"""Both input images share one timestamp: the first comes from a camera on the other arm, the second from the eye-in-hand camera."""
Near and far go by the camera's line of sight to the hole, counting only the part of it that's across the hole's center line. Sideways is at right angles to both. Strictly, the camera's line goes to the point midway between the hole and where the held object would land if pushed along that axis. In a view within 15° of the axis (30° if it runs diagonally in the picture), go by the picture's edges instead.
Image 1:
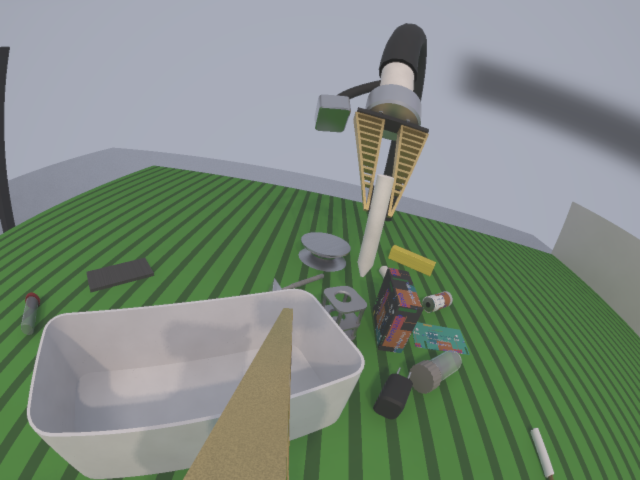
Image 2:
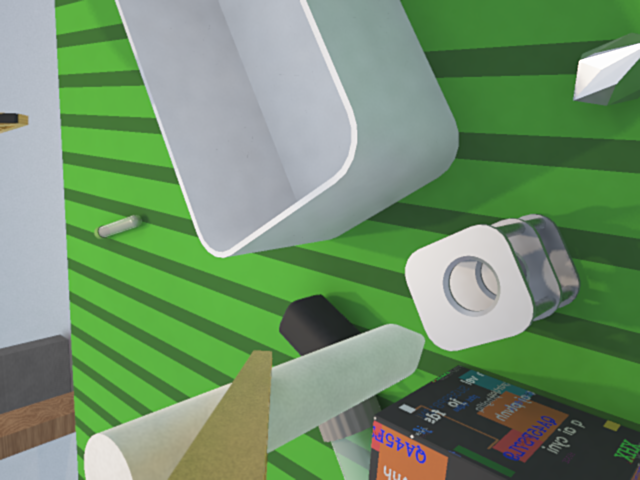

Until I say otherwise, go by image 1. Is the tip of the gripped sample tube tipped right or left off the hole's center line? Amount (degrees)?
right, 2.6 deg

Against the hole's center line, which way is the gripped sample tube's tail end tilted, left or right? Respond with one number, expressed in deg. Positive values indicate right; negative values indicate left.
-2.6

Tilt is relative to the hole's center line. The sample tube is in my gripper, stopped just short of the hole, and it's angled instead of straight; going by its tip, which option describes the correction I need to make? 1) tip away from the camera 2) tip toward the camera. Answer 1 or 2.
1

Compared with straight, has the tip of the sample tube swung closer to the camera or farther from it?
closer
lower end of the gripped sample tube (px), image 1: (362, 275)
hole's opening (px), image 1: (343, 296)
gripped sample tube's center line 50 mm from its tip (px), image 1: (372, 234)
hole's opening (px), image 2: (470, 286)
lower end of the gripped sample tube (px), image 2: (419, 340)
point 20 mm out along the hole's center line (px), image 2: (443, 296)
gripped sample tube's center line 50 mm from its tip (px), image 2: (325, 382)
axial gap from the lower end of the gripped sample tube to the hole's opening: 32.1 mm
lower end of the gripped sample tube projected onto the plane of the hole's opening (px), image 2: (464, 318)
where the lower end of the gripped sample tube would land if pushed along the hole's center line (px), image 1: (354, 299)

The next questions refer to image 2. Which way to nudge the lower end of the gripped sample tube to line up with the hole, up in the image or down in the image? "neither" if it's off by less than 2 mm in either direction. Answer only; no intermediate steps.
up

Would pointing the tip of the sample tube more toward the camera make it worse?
No

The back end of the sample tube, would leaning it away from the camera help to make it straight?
Yes
